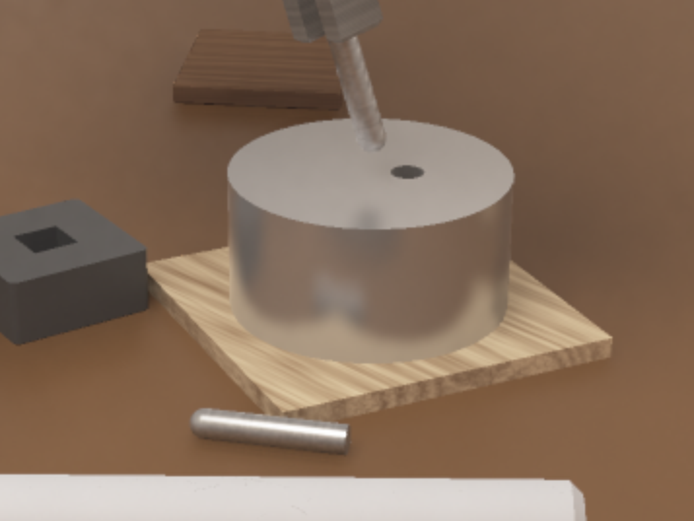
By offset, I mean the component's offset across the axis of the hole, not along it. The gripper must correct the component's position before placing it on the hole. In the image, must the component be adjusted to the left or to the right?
To the right
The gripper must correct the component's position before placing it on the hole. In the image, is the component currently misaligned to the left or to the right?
To the left
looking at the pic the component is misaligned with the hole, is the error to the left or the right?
to the left
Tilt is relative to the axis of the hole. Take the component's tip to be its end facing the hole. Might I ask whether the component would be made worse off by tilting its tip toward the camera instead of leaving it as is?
Yes
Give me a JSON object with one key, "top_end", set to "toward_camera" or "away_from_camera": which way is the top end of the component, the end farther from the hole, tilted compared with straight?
{"top_end": "away_from_camera"}
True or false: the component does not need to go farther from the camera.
False
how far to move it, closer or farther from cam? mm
farther, 5 mm
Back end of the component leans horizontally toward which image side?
Left
